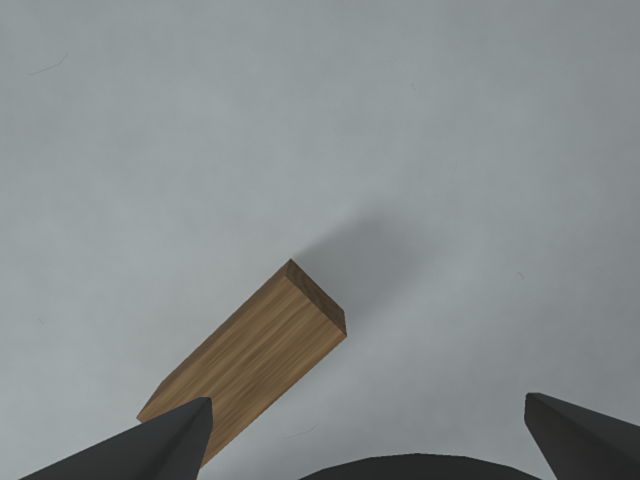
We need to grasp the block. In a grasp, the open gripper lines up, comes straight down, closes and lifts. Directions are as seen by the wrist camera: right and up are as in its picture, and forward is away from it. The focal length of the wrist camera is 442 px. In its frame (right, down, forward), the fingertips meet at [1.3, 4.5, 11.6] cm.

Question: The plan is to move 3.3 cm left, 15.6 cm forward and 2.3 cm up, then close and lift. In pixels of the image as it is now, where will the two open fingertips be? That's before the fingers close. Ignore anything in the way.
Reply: [220, 276] and [353, 274]

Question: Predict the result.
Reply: It slips out as the fingers close.
